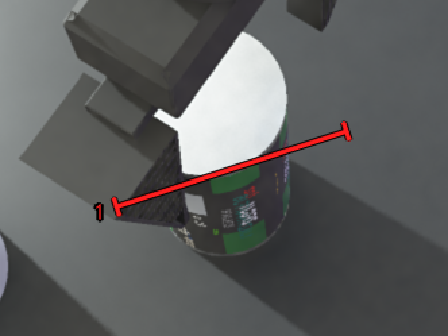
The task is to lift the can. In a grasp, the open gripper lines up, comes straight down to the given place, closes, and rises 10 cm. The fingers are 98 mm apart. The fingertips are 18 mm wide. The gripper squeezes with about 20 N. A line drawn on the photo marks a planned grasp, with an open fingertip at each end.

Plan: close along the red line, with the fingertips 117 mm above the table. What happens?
It slips out as the fingers close.
